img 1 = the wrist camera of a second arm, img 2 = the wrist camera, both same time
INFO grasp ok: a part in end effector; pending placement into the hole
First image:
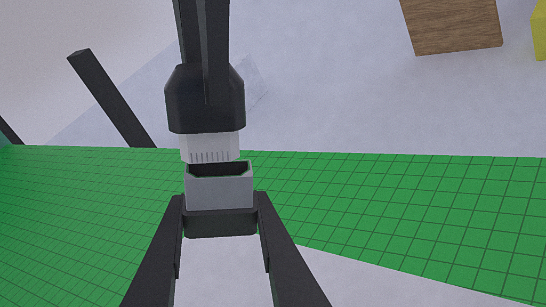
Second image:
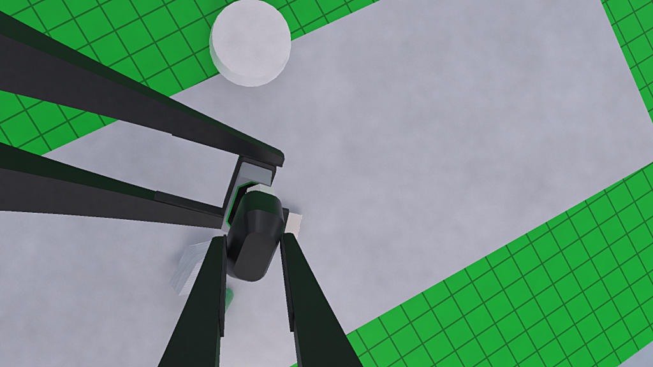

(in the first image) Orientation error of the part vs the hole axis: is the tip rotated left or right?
right
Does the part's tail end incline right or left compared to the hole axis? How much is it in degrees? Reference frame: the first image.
left, 2°
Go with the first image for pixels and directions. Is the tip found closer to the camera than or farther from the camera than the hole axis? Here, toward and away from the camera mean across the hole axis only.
farther
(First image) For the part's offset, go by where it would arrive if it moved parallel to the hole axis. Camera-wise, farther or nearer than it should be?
Farther
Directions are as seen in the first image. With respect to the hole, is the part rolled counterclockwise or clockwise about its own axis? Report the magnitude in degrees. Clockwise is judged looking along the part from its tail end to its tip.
clockwise, 2°
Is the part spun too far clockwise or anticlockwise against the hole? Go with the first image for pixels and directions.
clockwise
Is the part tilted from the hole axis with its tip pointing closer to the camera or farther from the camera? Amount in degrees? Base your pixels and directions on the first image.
closer, 5°
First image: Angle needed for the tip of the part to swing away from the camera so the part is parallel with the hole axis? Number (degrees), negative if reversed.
5
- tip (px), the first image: (210, 157)
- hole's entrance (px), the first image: (218, 169)
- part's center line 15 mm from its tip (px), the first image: (207, 115)
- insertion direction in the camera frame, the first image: [-0.02, 0.87, 0.49]
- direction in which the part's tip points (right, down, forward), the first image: [0.02, 0.91, 0.42]
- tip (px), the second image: (252, 208)
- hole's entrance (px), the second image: (245, 208)
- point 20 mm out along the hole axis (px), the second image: (240, 237)
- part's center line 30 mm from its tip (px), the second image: (254, 254)
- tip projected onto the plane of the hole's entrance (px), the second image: (253, 204)
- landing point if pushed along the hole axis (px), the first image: (211, 166)
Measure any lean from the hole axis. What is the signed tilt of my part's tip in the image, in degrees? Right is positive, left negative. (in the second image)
-5°
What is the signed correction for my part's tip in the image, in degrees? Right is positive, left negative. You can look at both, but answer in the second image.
5°
